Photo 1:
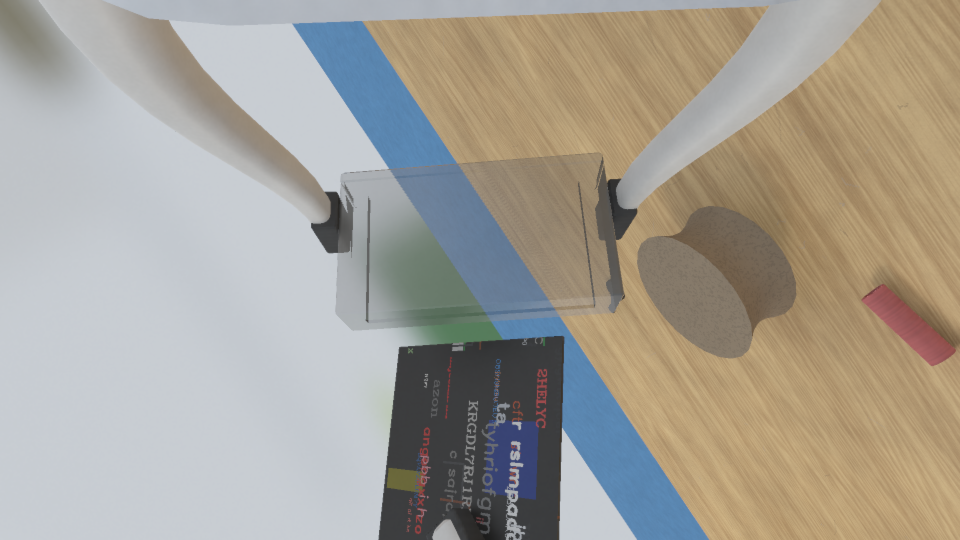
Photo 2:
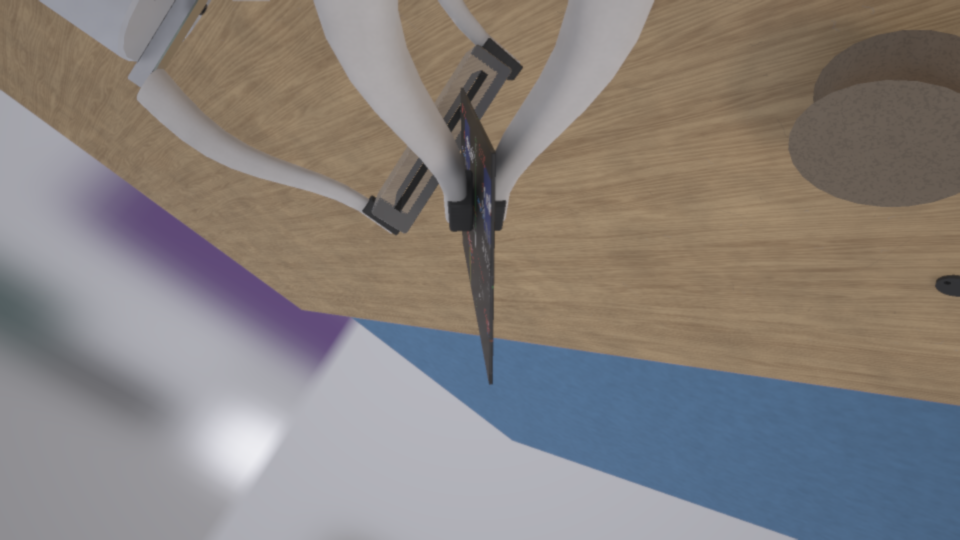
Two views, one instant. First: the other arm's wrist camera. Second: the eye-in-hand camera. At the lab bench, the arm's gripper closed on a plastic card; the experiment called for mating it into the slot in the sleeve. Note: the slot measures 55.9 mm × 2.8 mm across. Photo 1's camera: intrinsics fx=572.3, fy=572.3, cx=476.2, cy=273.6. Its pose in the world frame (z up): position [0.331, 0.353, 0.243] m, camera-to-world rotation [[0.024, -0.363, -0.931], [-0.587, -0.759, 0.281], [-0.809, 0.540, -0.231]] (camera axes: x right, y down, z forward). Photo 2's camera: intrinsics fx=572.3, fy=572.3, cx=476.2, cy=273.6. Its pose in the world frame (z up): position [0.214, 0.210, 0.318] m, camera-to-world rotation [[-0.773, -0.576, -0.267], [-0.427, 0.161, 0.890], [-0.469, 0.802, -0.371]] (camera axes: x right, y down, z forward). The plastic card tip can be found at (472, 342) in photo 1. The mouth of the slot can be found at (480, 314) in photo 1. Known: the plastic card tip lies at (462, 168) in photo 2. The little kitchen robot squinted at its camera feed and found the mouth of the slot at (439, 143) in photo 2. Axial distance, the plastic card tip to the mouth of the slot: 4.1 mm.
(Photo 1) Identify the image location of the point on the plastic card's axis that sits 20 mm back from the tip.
(467, 421)

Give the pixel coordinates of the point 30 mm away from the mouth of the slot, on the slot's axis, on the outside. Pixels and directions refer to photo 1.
(487, 441)

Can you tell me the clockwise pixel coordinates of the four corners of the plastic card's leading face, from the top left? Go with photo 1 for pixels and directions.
(402, 346), (557, 335), (559, 336), (404, 346)

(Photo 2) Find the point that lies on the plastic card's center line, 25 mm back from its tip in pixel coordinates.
(468, 191)

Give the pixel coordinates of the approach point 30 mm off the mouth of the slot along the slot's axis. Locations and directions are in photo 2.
(444, 151)

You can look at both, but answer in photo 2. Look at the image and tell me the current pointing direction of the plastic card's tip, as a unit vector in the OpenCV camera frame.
[-0.09, -0.44, 0.89]

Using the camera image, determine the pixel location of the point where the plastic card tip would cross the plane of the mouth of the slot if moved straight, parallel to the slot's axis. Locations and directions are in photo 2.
(461, 167)

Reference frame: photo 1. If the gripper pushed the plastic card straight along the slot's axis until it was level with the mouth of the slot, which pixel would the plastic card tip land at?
(471, 326)

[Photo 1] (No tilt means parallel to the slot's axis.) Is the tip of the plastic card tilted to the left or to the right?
The tip is tilted to the right.

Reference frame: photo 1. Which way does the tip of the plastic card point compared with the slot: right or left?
Right

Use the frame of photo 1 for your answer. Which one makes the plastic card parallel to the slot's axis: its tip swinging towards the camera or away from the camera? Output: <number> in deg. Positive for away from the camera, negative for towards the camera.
5

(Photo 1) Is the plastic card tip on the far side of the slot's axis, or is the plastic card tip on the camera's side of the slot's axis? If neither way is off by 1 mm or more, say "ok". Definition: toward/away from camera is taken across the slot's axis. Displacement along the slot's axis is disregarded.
far side

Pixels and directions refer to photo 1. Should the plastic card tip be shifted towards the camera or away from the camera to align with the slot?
towards

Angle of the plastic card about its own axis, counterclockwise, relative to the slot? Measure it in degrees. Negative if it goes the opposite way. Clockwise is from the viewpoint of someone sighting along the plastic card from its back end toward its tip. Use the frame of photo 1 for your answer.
35

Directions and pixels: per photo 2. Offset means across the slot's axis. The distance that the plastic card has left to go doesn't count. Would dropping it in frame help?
No
